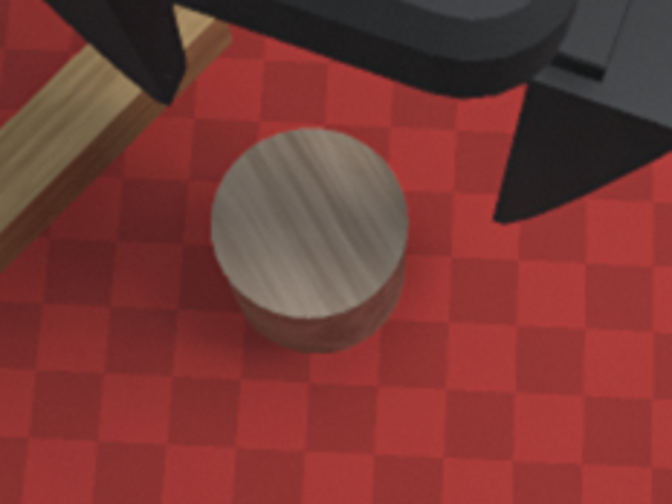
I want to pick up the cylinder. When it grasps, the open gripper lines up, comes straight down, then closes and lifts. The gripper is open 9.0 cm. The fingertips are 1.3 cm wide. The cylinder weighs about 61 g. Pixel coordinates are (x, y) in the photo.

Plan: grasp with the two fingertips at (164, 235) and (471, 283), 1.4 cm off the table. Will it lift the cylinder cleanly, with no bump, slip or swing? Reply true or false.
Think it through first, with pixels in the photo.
Way in: clear.
The fingers overlap it by 3.4 cm from their tips.
Width at the pads: 5.1 cm
Once gripped, the pads press on it head-on.
Weight: about 61 g
Center of mass: (314, 246), 0.1 cm horizontally from the middle of where it's gripped
The pads can hold that.
Answer: true
